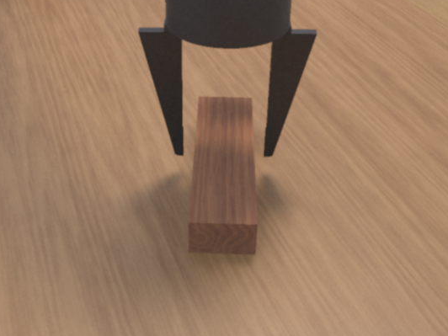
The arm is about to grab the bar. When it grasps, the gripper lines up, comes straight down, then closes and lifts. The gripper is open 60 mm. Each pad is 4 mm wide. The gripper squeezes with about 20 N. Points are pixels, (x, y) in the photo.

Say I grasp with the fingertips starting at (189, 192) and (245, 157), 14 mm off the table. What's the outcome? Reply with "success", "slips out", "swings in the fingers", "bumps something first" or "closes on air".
bumps something first
